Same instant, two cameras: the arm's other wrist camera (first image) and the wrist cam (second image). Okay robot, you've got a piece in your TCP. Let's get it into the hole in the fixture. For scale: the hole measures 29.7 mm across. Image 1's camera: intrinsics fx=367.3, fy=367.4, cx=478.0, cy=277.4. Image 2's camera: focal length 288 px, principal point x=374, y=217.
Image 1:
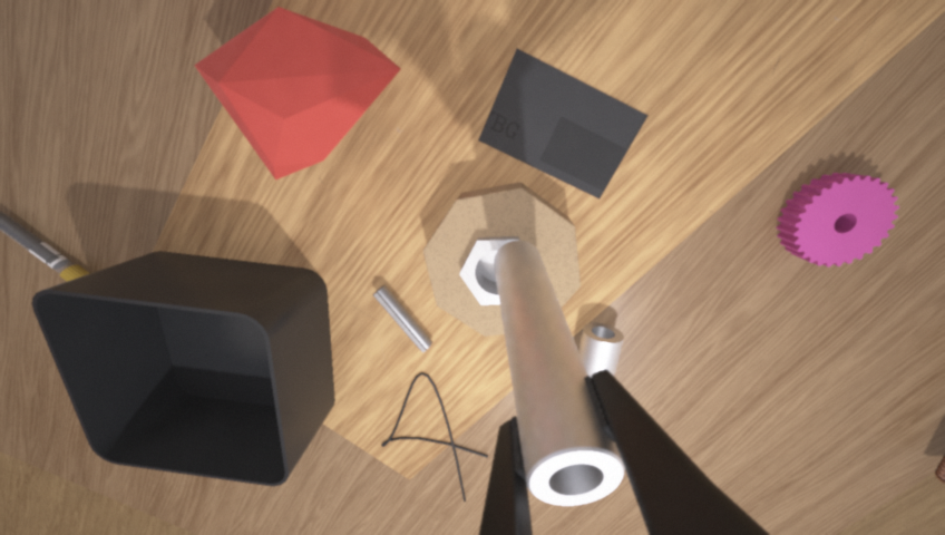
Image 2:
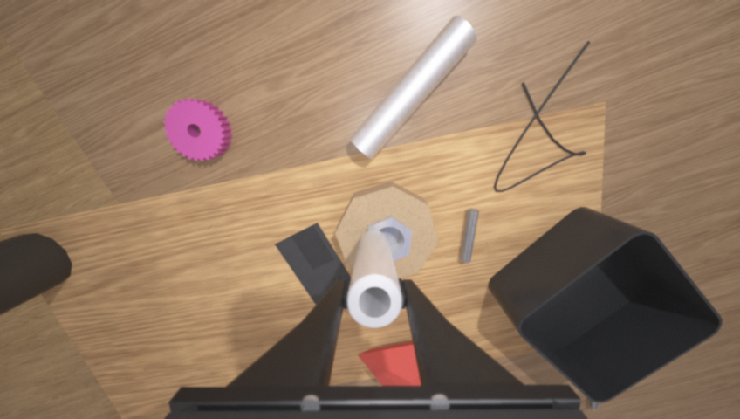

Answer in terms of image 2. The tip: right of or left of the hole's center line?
Left
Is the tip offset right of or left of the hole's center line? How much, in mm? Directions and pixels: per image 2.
Left, 14.3 mm
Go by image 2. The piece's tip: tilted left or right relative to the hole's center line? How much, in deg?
Left, 0.9°
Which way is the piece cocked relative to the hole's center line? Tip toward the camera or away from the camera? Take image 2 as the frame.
Away
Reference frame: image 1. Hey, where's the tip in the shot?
x=517, y=261
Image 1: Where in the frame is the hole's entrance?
x=498, y=273
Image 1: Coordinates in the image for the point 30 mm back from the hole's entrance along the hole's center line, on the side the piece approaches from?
x=497, y=293
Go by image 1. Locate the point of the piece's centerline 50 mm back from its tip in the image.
x=530, y=311
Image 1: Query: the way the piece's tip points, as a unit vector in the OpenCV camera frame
[-0.04, -0.51, 0.86]
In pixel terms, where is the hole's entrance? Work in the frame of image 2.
x=388, y=241
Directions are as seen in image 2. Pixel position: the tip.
x=373, y=244
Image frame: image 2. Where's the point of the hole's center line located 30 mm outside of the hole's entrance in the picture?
x=390, y=255
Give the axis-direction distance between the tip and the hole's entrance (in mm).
4.8 mm
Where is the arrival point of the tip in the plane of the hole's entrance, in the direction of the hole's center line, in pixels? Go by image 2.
x=373, y=242
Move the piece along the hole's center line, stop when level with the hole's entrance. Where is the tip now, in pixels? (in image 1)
x=516, y=259
